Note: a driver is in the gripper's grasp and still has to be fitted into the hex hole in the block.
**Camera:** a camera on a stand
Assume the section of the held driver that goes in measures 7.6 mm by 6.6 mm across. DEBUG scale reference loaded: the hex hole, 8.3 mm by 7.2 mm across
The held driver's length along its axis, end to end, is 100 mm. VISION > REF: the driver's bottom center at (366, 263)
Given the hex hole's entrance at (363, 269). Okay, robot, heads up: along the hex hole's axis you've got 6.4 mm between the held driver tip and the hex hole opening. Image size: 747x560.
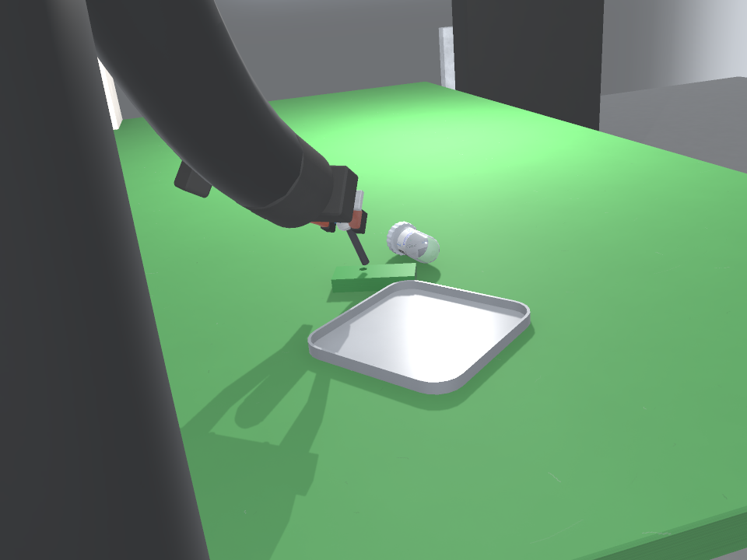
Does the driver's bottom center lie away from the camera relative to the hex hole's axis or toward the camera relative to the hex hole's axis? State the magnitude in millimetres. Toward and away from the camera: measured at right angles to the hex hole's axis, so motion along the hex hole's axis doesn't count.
Unclear from this view: somewhere between 13.0 mm toward and 1.0 mm toward. I'd look again from closer, or from another side.

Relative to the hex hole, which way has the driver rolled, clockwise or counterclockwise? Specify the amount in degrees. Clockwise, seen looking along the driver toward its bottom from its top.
Unclear from this view: probably between 35 degrees clockwise and 25 degrees counterclockwise. A closer look or another angle would help.

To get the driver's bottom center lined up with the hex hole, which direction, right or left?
Left

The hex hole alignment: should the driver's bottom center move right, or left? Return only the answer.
Left

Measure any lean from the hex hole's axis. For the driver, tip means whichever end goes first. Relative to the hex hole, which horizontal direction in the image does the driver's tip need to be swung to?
Left

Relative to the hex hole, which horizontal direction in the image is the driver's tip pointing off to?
Right

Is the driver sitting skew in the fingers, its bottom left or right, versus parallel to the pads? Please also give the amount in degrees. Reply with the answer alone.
17 degrees right

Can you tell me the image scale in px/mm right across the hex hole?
1.0

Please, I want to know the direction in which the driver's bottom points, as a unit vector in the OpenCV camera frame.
[0.40, 0.84, 0.37]

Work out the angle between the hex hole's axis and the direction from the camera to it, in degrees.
68

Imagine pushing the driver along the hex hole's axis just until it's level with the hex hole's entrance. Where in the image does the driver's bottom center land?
(366, 269)
